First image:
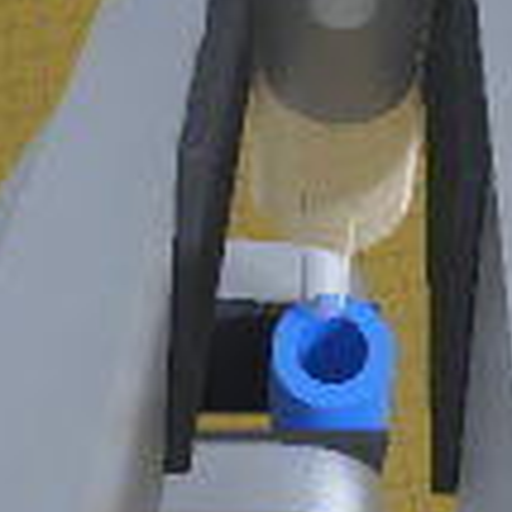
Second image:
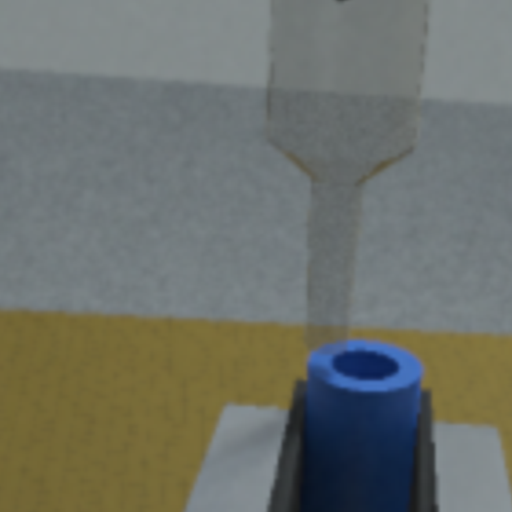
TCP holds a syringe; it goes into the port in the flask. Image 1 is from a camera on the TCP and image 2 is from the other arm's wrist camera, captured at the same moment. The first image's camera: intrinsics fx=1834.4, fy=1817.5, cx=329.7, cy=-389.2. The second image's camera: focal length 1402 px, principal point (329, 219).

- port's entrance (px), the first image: (331, 349)
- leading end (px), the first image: (322, 299)
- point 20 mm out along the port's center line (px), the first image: (343, 204)
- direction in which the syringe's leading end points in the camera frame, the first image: [-0.04, 0.75, 0.66]
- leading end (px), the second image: (326, 345)
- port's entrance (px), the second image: (365, 364)
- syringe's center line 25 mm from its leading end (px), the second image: (349, 19)
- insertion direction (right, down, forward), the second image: [-0.06, 0.94, 0.34]
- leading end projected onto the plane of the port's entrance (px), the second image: (325, 364)
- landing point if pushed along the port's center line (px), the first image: (322, 310)

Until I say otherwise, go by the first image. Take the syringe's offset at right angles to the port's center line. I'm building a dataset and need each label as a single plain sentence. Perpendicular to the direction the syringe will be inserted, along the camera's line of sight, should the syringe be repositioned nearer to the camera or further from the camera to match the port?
It should be repositioned nearer to the camera.

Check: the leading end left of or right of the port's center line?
left

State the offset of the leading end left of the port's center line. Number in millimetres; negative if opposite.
0.9

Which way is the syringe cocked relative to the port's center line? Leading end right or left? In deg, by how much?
0.0 deg
